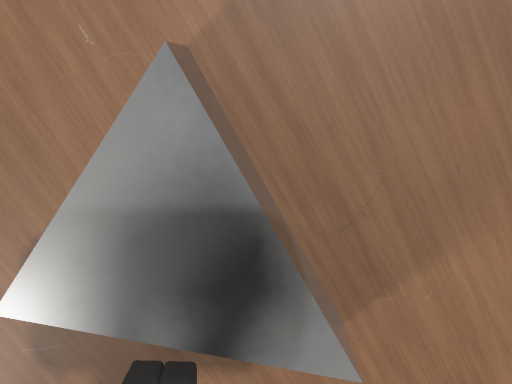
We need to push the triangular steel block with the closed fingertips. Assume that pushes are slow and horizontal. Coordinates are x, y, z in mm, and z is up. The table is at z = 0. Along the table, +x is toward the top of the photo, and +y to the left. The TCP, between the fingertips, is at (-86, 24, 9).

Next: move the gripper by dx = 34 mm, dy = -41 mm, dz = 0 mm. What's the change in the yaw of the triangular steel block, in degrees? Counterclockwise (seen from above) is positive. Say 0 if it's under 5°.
33

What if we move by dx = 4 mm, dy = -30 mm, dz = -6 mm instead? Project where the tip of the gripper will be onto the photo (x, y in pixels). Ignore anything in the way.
(264, 350)

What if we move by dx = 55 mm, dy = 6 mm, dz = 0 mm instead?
(124, 205)

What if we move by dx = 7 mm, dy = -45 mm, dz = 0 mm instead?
(315, 357)
